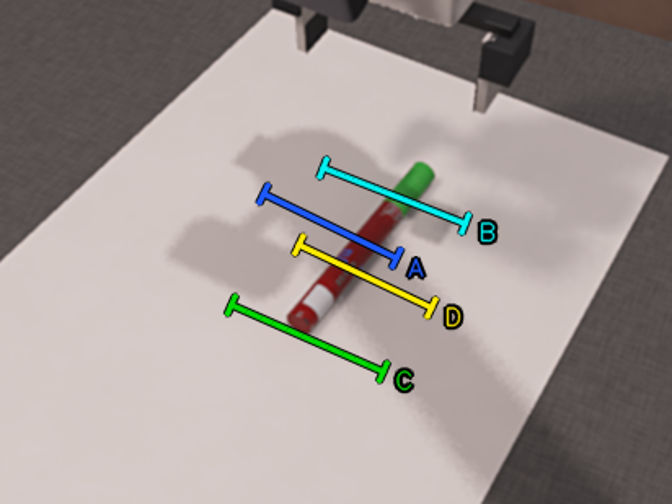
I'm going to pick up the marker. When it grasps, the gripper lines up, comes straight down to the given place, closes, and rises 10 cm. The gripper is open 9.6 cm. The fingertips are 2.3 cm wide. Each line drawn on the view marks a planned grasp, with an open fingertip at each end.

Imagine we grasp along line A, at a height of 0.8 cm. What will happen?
It's held firmly, and lifts cleanly.
